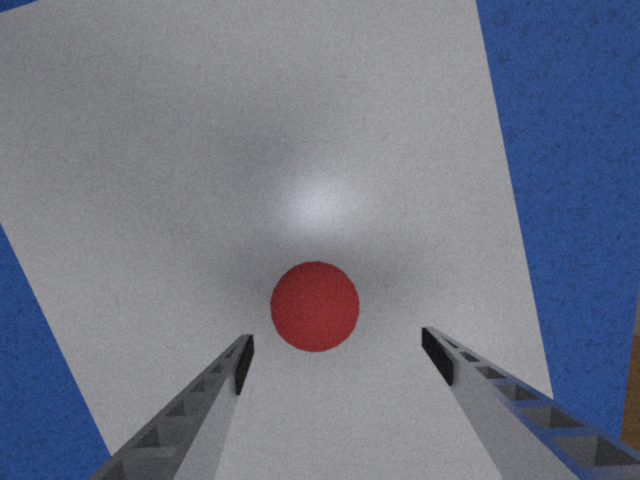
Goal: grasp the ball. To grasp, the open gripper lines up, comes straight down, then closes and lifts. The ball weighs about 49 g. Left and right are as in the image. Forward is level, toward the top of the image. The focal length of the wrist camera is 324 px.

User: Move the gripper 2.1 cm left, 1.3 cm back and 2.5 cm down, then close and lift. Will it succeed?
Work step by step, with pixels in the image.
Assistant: Open fingertips: (224, 343) and (366, 337)
Their height above the table: 4.6 cm
Way in: clear.
The fingers overlap it by 0.6 cm from their tips.
They meet a corner or a slope.
That's too steep for friction to hold.
Answer: No
